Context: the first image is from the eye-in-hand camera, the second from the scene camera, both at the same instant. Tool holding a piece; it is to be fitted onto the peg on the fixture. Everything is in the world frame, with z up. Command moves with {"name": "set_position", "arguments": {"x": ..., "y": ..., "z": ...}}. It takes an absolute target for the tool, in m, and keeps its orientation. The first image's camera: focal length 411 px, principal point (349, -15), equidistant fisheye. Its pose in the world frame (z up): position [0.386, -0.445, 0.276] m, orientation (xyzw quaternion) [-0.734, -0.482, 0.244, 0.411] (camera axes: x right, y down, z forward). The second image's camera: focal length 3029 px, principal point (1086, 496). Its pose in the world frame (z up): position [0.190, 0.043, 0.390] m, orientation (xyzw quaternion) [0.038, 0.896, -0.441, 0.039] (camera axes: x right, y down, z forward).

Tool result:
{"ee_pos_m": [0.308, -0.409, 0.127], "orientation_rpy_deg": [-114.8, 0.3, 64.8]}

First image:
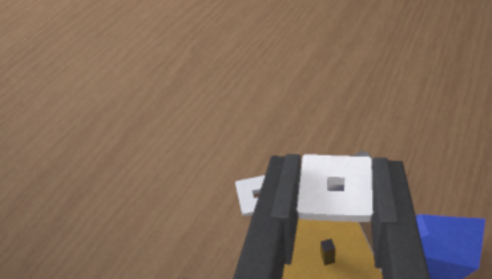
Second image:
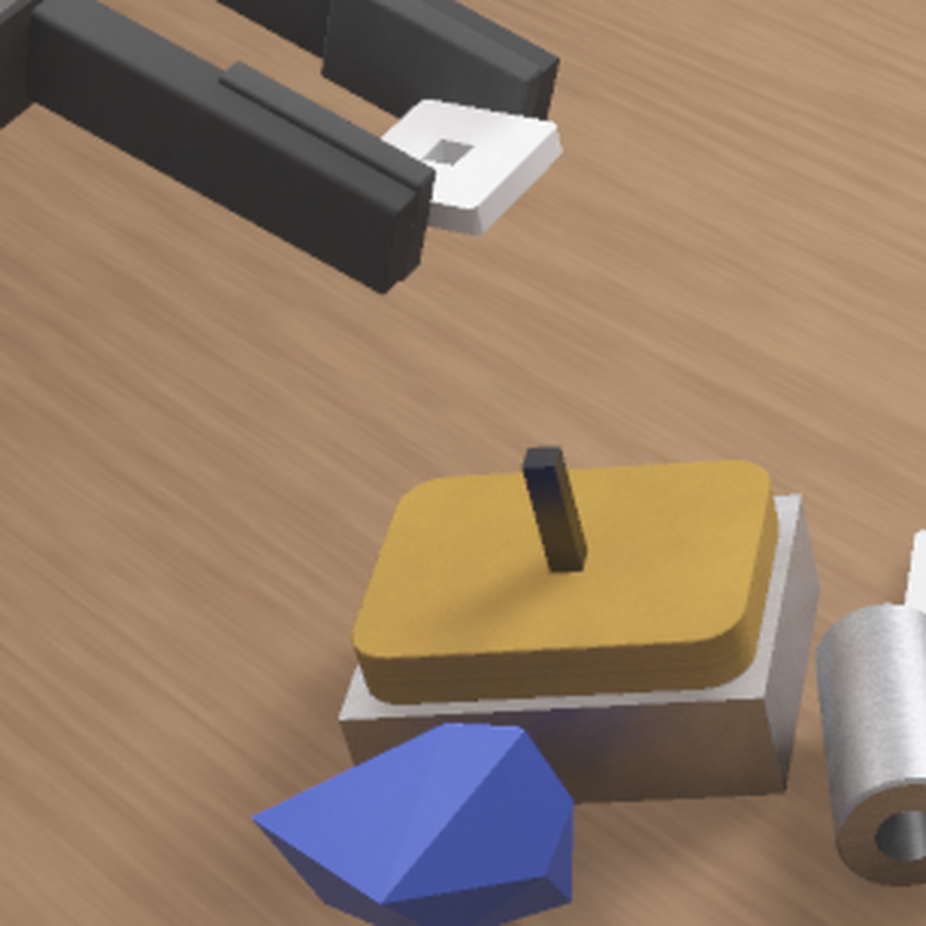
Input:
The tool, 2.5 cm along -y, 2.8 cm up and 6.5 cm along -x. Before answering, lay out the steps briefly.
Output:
Now at [0.308, -0.409, 0.127]
Move by [-0.065, -0.025, 0.028]
x: 0.308 - 0.065 = 0.243
y: -0.409 - 0.025 = -0.434
z: 0.127 + 0.028 = 0.155
Answer: {"name": "set_position", "arguments": {"x": 0.243, "y": -0.434, "z": 0.155}}
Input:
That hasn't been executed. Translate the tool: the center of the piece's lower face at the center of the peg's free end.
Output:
{"name": "set_position", "arguments": {"x": 0.307, "y": -0.412, "z": 0.064}}
